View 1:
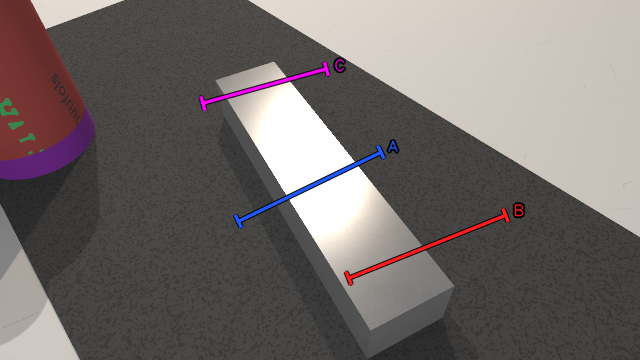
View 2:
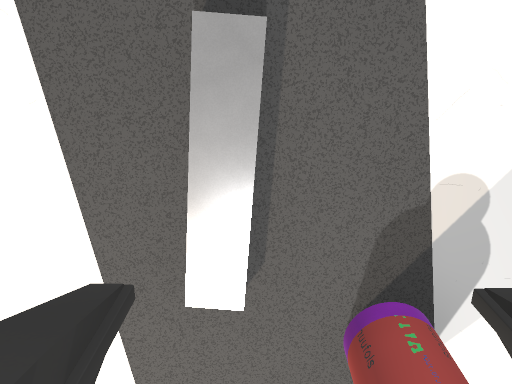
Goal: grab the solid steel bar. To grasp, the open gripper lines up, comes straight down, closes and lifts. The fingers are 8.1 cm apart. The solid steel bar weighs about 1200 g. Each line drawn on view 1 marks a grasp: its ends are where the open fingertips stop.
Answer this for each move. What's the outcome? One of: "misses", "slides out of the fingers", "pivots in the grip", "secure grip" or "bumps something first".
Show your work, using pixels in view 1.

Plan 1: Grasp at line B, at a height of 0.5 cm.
Open fingertips: (348, 278) and (505, 215)
Way in: a finger hits the solid steel bar at (347, 256).
Answer: bumps something first
